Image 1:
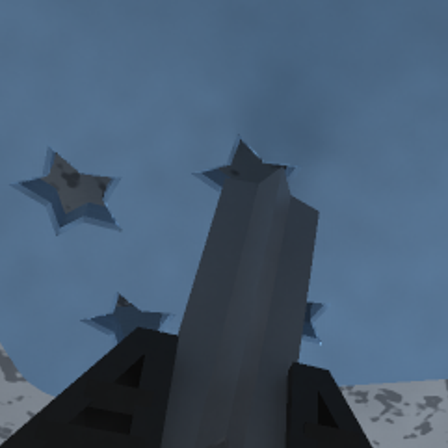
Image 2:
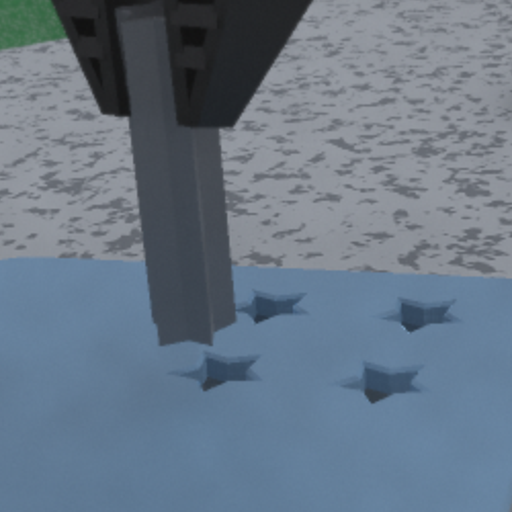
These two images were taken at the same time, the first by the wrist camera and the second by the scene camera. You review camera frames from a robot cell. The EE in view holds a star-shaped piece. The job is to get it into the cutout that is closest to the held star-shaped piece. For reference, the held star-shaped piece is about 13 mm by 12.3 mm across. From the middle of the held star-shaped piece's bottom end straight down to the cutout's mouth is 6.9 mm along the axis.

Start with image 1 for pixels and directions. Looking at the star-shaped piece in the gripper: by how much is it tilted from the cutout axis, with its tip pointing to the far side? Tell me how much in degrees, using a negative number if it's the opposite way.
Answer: 4
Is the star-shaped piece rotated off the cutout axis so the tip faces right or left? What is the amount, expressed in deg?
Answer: 2° right
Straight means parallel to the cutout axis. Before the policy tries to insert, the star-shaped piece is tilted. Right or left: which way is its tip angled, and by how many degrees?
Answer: Right, 2 degrees
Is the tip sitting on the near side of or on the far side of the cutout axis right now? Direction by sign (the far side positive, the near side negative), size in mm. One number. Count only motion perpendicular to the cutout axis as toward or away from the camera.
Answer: -2
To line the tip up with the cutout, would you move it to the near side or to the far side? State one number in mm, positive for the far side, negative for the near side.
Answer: 2
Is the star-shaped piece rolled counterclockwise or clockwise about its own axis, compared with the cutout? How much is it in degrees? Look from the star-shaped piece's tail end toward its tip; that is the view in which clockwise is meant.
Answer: 27° clockwise
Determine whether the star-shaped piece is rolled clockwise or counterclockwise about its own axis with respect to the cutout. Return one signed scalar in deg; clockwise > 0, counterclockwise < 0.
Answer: 27
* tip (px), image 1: (269, 206)
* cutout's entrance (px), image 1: (251, 185)
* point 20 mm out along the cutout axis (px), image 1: (236, 277)
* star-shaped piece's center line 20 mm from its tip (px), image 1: (249, 295)
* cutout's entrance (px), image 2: (219, 369)
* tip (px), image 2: (192, 329)
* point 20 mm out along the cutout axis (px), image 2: (209, 246)
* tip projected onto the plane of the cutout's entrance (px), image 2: (195, 371)
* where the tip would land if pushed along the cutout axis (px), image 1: (273, 177)
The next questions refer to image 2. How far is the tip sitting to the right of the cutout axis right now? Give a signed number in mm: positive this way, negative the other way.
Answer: -4
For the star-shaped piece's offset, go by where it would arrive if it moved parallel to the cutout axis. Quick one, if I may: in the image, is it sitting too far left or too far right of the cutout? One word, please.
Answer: left
